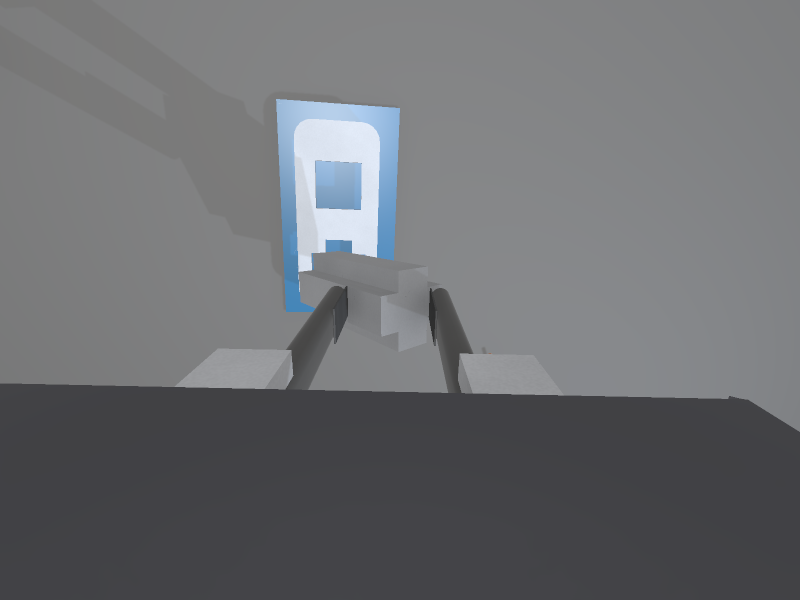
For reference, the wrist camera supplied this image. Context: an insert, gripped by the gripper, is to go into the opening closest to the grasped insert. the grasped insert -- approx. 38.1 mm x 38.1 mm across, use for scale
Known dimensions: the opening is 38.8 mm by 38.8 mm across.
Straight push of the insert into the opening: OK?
Not yet. Tilt the insert's back end 34° left, pivoting on its tip. Move the insert 5 mm right and 1 mm up in the image. Then slide it straight in.
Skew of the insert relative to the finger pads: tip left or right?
left
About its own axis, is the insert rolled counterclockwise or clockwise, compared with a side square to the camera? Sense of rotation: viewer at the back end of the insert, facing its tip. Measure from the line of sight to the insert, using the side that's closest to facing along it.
counterclockwise
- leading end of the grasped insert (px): [328, 282]
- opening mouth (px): [338, 266]
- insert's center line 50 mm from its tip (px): [376, 297]
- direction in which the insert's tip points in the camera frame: [-0.65, -0.19, 0.73]
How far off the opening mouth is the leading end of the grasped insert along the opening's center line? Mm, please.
Can't tell exactly when looking along the axis: roughly 19 to 48 mm. A side view would settle it.
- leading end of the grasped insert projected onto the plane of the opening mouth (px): [332, 268]
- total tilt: 34°
